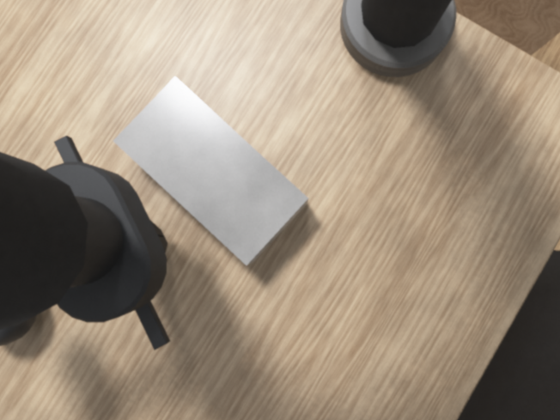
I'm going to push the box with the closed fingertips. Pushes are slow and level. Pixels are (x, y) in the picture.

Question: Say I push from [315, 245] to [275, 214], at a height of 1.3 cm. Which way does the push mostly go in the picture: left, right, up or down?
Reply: left

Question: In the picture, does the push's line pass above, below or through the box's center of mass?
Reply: Through it

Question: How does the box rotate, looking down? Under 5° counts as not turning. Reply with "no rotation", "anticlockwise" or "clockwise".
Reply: no rotation
